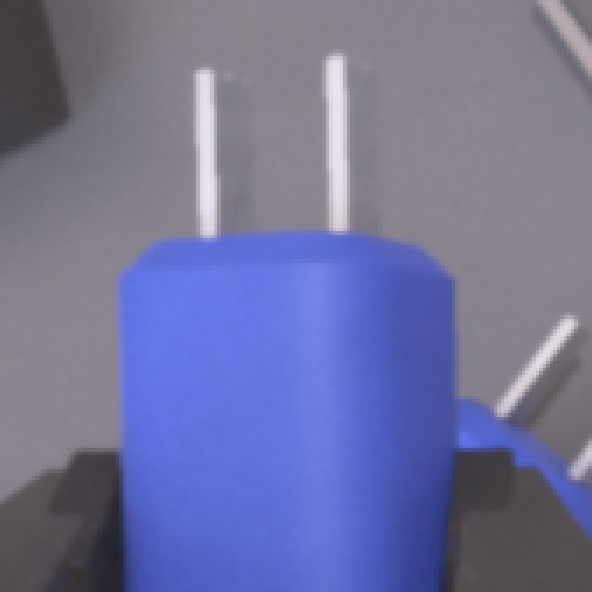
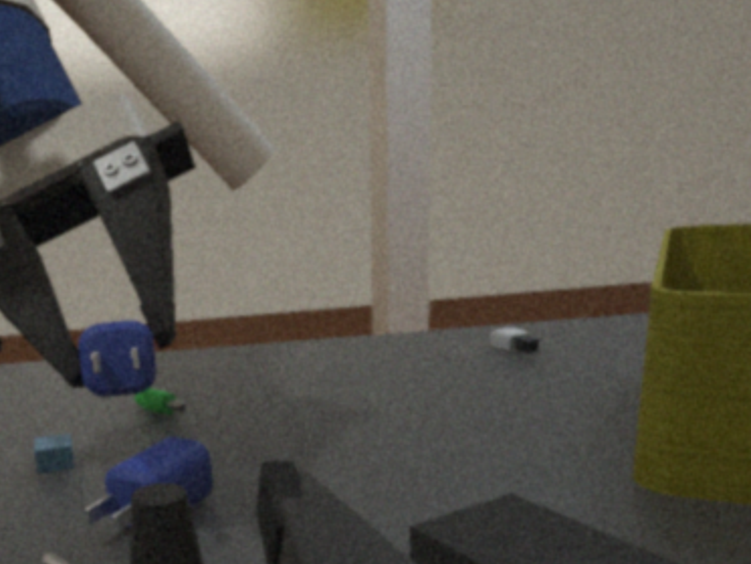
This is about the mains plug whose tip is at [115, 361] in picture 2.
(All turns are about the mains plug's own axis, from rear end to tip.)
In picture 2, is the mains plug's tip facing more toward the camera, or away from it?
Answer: Toward

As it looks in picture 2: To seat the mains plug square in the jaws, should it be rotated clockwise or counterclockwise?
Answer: Counterclockwise

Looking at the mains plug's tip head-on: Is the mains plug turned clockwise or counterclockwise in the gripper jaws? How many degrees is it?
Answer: Clockwise, 20°

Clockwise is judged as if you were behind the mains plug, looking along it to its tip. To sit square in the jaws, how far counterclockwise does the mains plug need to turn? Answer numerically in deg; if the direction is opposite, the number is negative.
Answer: -20

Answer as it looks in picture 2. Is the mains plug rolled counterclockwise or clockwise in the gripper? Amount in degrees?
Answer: Clockwise, 20°
